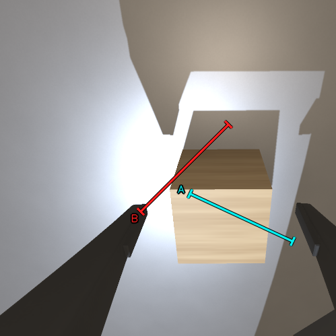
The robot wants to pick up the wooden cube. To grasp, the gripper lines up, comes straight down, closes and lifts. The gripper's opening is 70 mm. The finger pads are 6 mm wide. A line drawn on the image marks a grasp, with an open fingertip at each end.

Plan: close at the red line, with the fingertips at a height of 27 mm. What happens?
A finger catches its edge, and pushes it aside.
